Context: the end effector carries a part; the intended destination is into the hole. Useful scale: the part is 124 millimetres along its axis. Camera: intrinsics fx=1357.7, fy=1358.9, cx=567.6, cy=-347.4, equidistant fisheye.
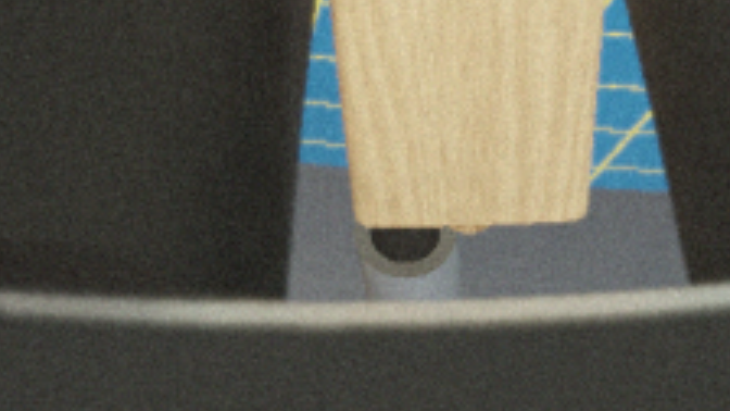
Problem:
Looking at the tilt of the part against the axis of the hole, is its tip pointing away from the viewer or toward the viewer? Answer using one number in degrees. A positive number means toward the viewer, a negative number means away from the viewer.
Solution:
0
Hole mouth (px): [405, 231]
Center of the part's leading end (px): [468, 208]
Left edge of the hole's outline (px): [370, 234]
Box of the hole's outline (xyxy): [370, 201, 440, 263]
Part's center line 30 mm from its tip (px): [465, 48]
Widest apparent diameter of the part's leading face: 58 px
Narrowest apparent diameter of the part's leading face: 50 px
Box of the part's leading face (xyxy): [439, 183, 497, 233]
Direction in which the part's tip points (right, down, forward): [-0.05, 0.76, 0.65]
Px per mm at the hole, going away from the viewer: 8.6
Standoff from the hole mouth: 6 mm
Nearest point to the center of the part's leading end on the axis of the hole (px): [402, 208]
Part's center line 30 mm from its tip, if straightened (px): [461, 48]
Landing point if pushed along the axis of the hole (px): [469, 231]
